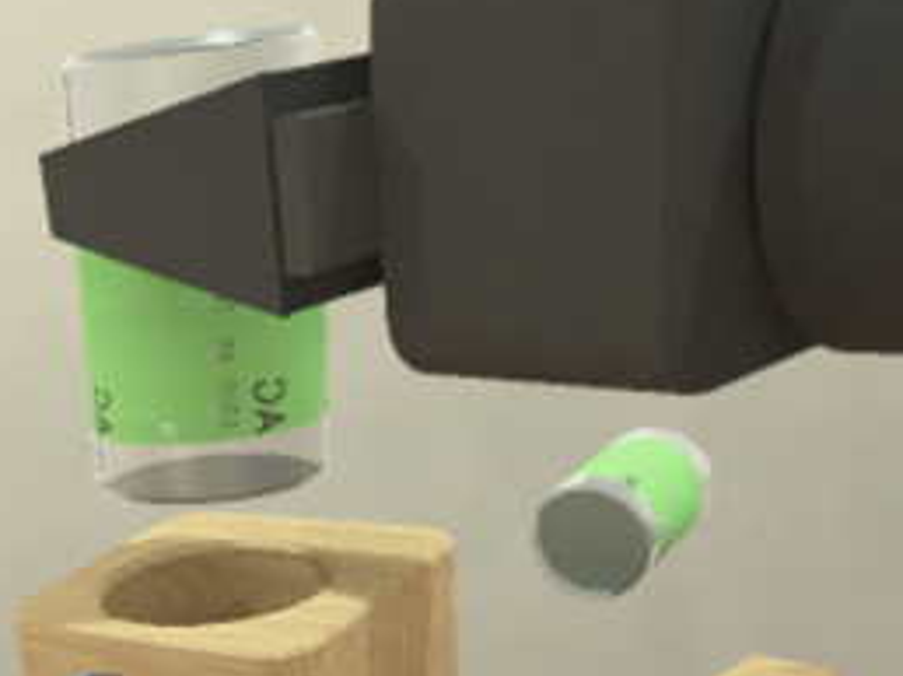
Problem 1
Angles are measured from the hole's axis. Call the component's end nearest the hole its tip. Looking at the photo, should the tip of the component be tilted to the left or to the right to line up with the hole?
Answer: To the right.

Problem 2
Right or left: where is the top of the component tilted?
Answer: right

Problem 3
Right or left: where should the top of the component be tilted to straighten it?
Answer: left

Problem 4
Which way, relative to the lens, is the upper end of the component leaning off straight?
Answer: Away from the lens

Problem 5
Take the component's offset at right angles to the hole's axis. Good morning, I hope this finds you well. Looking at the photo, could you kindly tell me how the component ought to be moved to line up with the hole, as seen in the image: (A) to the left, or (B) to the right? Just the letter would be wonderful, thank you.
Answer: A

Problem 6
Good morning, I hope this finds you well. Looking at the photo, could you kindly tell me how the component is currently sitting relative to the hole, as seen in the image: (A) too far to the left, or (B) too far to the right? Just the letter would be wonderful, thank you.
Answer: B

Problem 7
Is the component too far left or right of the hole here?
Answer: right
